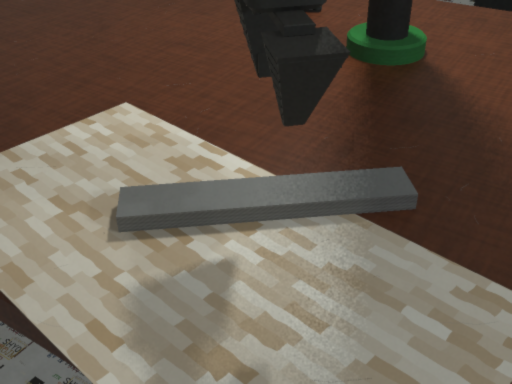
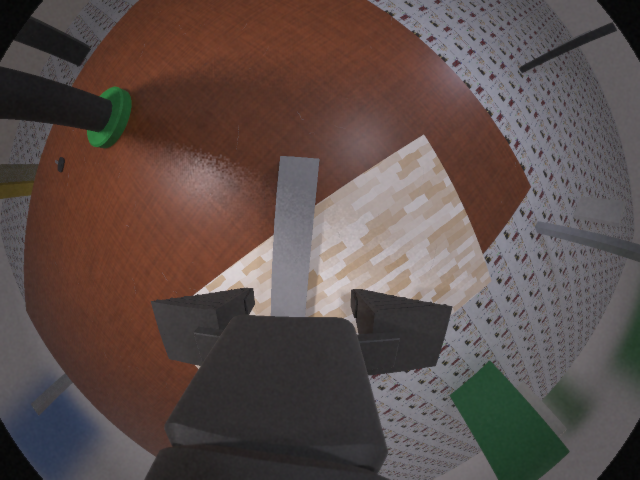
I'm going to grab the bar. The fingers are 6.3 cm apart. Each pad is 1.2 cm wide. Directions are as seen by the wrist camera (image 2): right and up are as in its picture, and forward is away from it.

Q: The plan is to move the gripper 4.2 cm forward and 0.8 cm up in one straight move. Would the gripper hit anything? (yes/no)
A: no

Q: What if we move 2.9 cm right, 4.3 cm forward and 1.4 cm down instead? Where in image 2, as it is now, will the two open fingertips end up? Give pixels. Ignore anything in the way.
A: (302, 300) and (376, 299)

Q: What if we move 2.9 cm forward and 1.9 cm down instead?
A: (265, 310) and (345, 311)
